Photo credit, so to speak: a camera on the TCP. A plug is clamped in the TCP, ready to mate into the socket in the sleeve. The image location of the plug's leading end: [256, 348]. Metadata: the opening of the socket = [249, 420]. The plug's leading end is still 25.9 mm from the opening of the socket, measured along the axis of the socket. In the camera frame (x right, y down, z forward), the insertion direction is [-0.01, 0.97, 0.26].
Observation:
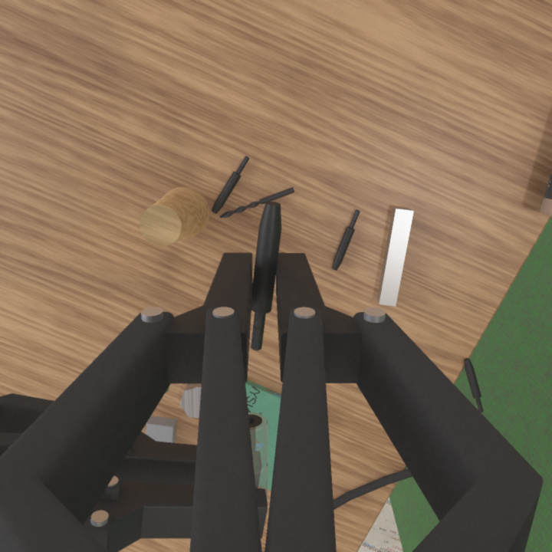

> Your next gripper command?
Swing the plug's rear end 6° left and 8° farther from the camera, pivoting on its tip. Move the plug 2 mm left and 1 mm farther from the camera. Then guide it straight in.
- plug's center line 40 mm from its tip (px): [270, 227]
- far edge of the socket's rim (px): [249, 417]
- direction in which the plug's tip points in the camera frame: [-0.12, 0.92, 0.38]
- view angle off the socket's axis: 59°
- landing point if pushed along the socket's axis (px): [256, 422]
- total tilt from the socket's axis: 10°
